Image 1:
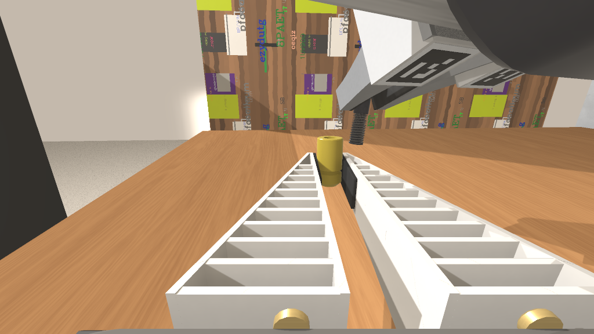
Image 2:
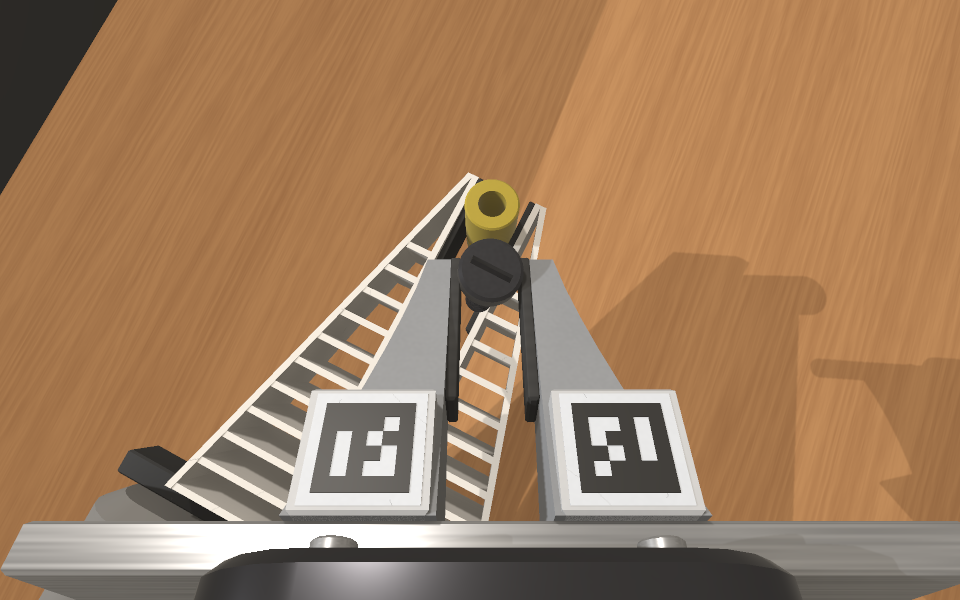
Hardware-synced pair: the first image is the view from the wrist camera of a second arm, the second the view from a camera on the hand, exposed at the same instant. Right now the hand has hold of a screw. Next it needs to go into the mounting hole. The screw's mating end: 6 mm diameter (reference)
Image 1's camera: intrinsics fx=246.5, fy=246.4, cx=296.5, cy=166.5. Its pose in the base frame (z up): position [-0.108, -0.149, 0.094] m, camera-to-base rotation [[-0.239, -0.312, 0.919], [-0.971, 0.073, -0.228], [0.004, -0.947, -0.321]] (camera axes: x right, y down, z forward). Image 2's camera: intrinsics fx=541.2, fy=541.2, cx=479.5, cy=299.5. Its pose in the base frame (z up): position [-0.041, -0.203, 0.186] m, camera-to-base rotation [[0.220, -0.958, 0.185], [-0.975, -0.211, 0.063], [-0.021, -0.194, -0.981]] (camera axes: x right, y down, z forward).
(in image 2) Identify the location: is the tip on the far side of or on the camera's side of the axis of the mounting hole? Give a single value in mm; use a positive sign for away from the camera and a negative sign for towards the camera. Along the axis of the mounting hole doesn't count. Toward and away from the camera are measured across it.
-22.8

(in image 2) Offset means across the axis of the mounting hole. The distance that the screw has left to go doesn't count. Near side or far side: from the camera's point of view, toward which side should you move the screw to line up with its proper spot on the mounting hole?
Far side

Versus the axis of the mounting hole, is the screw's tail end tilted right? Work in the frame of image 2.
yes

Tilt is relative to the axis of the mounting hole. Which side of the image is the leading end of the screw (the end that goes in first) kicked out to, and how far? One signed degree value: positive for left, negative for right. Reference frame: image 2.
5°

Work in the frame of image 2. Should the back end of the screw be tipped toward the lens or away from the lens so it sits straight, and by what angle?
Away from the lens, 2°

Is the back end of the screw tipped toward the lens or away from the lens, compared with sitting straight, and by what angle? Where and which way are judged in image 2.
Toward the lens, 2°

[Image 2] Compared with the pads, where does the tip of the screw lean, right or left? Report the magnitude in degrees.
5° left
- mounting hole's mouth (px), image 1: [330, 137]
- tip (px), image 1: [355, 143]
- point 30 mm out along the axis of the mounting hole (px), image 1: [332, 72]
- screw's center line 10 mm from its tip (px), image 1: [359, 118]
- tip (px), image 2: [478, 299]
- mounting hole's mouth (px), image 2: [492, 203]
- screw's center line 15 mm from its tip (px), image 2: [485, 283]
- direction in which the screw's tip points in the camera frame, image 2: [-0.09, 0.21, 0.97]
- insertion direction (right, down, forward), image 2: [0.00, 0.25, 0.97]
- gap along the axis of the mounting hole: 0.7 mm
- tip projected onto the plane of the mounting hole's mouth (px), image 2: [478, 300]
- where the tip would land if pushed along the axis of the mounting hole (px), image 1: [355, 145]
